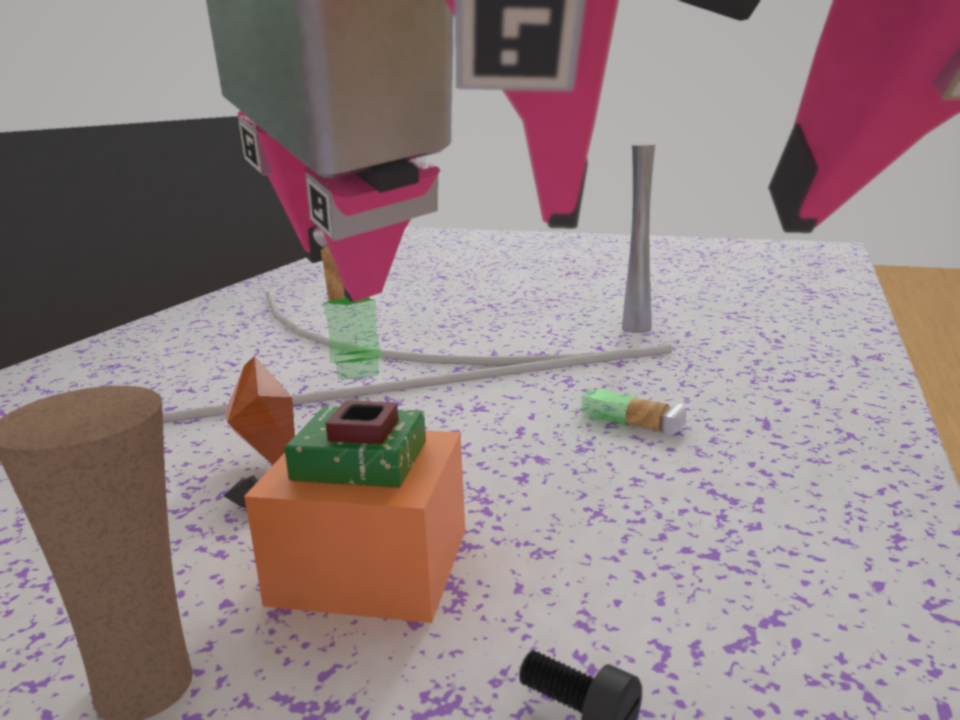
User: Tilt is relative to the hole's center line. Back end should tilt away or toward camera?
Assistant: toward
